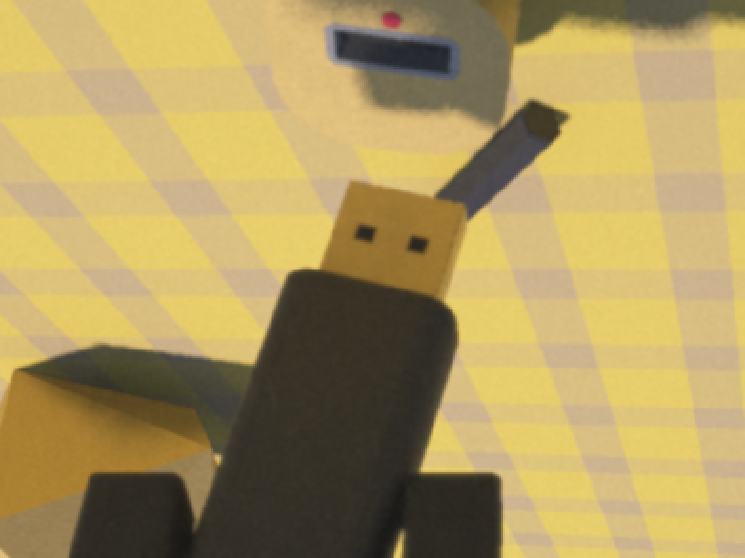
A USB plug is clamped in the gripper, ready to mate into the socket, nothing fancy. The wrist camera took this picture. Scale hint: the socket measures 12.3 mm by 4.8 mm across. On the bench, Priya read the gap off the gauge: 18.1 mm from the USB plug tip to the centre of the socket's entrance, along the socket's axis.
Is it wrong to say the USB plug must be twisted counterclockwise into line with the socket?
Yes
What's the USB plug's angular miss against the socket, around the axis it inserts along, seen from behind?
4 degrees counterclockwise
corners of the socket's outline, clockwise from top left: [333, 28], [451, 45], [450, 74], [336, 58]
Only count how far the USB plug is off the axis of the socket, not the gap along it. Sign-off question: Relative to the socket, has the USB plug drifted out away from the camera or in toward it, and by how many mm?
In toward the camera, 1.0 mm
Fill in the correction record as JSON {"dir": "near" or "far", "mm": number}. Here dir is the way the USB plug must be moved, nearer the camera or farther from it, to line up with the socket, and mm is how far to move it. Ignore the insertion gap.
{"dir": "far", "mm": 1.0}
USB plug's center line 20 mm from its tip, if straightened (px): [380, 382]
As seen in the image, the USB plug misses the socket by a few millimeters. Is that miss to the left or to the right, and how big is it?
To the right, 4.3 mm
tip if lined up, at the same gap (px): [366, 199]
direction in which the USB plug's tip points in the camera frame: [0.25, -0.91, 0.32]
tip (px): [409, 202]
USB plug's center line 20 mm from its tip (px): [351, 377]
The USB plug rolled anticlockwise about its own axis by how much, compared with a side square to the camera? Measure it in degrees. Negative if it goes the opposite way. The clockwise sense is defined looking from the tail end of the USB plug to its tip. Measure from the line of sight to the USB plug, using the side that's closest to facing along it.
14
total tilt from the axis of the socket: 8 deg
